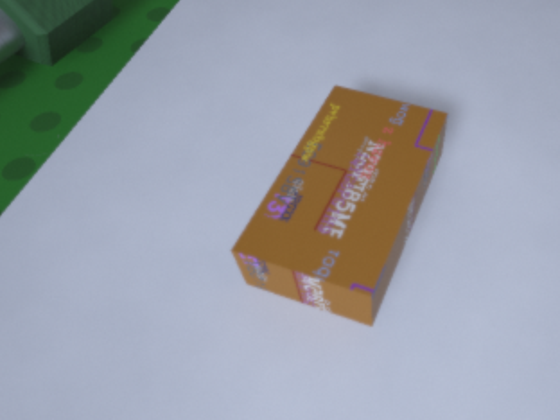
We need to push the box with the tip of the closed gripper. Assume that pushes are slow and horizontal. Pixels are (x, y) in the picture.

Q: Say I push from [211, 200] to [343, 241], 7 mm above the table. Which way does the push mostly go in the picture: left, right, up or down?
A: right

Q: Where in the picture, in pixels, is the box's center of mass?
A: [351, 194]

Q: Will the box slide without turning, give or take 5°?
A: No.
